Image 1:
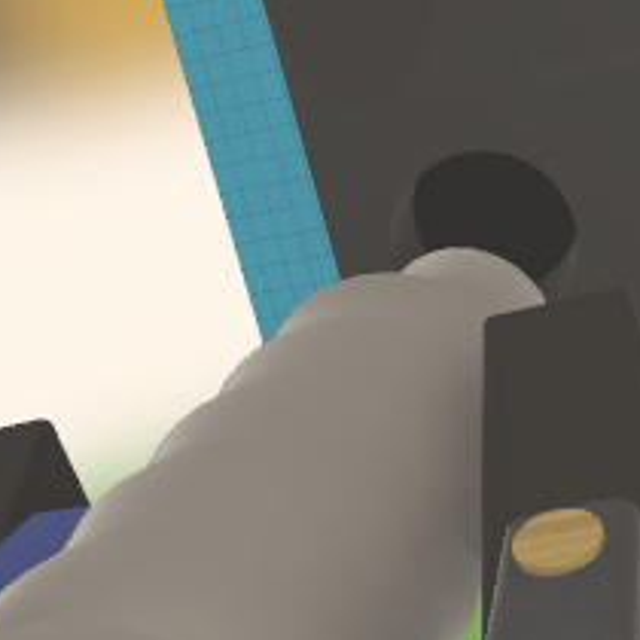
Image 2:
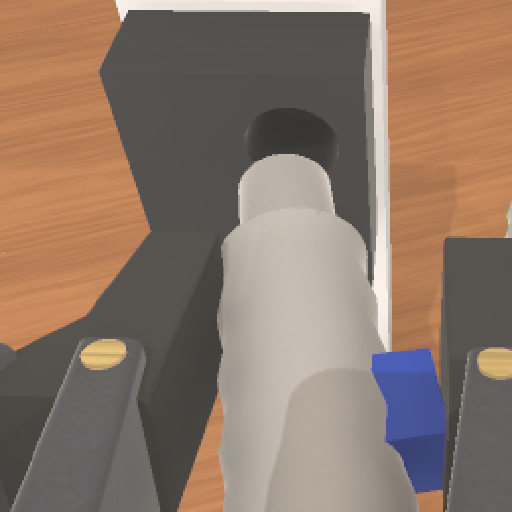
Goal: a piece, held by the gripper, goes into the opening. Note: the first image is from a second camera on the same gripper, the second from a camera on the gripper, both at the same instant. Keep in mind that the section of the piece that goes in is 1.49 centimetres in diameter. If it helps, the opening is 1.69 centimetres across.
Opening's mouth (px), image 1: [483, 245]
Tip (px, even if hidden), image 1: [469, 331]
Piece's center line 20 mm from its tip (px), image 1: [396, 429]
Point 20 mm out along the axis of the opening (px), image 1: [463, 297]
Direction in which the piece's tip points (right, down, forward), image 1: [0.28, -0.37, 0.89]
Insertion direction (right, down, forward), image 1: [0.11, -0.27, 0.96]
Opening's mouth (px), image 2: [292, 145]
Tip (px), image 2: [284, 188]
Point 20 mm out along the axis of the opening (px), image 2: [277, 225]
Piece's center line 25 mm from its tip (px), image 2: [296, 299]
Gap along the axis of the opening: 15.3 mm
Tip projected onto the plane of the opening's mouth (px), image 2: [295, 128]
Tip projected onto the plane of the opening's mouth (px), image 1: [483, 288]
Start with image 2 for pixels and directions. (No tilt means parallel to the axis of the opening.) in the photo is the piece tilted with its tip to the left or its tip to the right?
left
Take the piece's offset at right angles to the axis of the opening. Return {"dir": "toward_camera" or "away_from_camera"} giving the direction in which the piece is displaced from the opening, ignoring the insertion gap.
{"dir": "toward_camera"}
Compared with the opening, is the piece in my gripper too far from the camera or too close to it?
It's too close to the camera.
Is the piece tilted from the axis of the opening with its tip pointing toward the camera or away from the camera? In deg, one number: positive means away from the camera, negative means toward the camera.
+6.1
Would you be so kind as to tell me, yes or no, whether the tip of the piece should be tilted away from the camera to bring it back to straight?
No
